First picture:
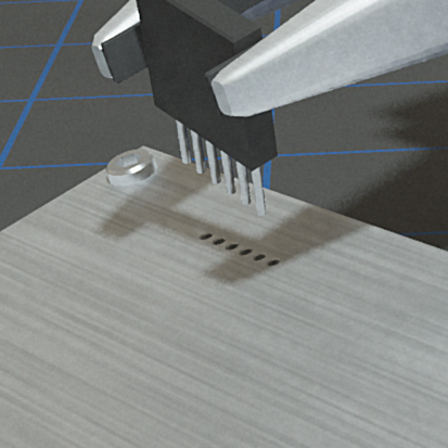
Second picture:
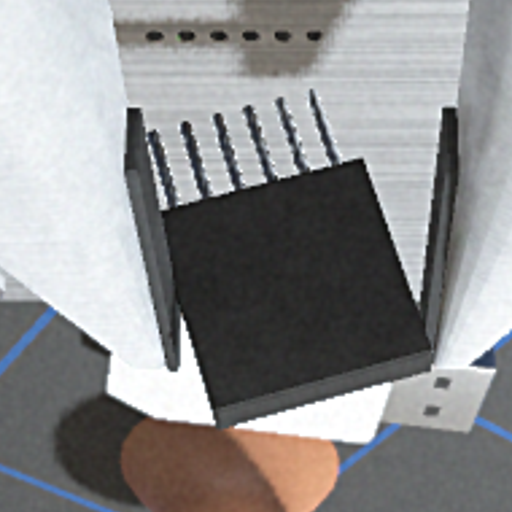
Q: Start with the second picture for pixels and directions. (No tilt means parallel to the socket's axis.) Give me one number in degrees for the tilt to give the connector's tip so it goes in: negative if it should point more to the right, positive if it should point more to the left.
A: -17°

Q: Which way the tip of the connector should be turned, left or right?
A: It should be turned to the right.

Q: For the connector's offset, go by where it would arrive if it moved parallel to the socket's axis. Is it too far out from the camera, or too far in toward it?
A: Too far in toward the camera, 0.8 mm.
